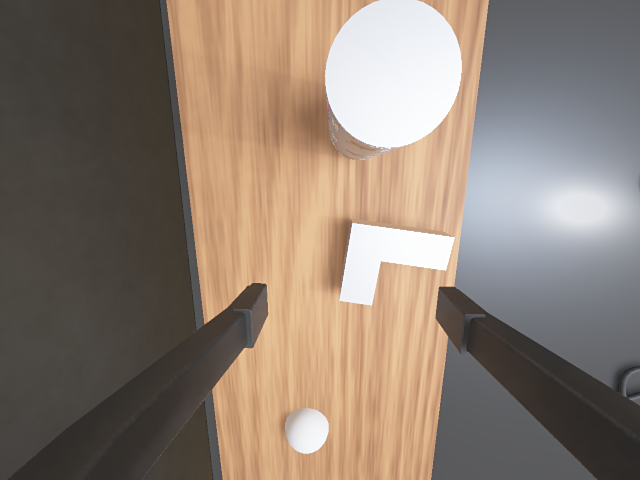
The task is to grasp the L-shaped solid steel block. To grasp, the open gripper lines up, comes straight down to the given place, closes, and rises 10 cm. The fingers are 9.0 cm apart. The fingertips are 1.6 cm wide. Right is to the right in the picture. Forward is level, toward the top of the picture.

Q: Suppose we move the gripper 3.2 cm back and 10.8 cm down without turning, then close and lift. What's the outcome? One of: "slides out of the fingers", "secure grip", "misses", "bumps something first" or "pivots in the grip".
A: pivots in the grip

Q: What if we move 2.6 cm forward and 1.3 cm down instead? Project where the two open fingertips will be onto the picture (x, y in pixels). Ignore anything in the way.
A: (271, 246) and (432, 248)

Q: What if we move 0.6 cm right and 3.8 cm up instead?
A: (260, 341) and (485, 347)
